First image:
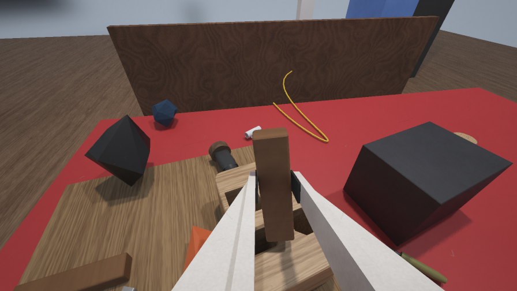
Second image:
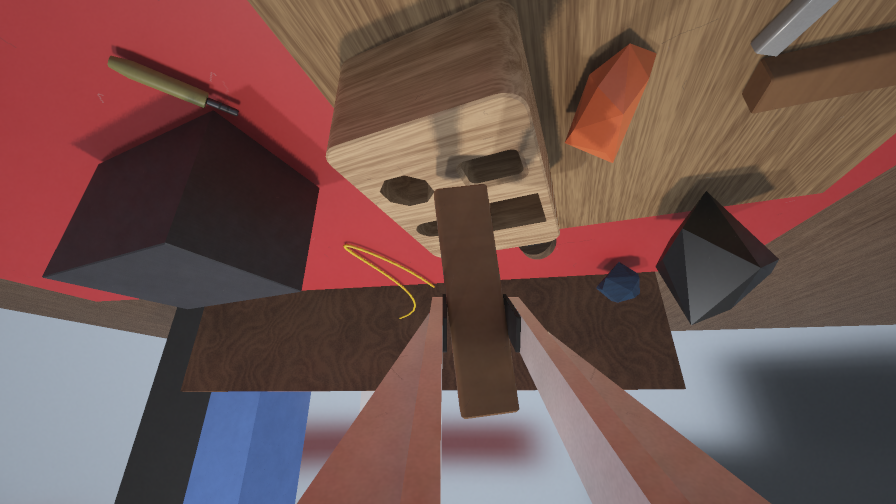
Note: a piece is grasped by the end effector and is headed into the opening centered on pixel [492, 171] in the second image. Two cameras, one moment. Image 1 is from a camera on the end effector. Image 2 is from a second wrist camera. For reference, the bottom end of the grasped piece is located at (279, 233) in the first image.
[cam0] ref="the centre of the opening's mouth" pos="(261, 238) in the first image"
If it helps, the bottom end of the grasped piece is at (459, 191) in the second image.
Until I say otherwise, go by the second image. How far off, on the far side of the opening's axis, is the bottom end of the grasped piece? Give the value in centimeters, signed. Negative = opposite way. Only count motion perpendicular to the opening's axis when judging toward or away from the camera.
-0.26
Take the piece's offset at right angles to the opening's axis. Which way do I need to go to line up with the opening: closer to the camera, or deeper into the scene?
Deeper into the scene.
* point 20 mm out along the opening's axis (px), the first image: (261, 226)
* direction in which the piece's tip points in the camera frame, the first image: [0.12, 0.90, 0.41]
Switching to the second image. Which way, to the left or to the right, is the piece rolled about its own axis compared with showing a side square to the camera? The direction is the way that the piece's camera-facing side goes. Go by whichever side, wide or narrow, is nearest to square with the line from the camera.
right
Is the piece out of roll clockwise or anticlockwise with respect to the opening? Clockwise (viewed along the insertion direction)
clockwise
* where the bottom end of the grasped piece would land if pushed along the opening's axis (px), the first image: (278, 240)
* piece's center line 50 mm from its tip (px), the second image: (475, 314)
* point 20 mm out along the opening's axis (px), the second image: (495, 212)
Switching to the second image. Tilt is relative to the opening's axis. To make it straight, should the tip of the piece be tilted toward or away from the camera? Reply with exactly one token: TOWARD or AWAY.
AWAY
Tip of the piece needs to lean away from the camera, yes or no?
Yes
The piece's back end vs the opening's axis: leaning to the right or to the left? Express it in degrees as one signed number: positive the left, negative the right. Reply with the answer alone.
-5
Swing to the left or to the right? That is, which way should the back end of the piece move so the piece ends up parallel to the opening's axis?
left
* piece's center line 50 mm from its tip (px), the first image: (274, 180)
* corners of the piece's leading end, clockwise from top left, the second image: (435, 189), (485, 183), (481, 193), (435, 198)
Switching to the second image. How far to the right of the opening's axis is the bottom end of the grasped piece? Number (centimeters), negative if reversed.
-1.42
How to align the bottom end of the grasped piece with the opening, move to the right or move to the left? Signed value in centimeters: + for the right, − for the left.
+1.42
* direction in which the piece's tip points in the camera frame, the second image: [-0.12, -0.98, 0.15]
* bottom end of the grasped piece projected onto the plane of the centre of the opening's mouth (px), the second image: (458, 169)
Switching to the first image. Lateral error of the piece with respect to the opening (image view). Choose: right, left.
Right
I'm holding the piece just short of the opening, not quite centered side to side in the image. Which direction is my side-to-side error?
Rightward.
